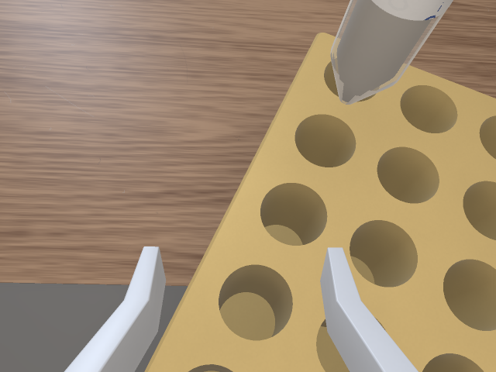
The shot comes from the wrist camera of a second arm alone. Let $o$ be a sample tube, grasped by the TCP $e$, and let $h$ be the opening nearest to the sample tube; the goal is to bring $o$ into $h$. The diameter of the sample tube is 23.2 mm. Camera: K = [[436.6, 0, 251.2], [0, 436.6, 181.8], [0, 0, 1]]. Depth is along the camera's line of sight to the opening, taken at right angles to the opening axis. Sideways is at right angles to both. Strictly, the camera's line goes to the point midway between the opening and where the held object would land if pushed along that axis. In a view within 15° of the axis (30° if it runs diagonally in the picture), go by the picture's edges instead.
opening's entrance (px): [325, 140]
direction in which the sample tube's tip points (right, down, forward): [-0.10, 0.39, 0.91]
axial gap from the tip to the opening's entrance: 19.0 mm
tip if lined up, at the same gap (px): [338, 111]
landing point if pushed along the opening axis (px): [333, 127]

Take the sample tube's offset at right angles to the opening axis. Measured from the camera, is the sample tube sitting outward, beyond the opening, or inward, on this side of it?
Outward

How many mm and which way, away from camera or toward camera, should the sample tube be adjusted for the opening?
7.0 mm toward the camera.
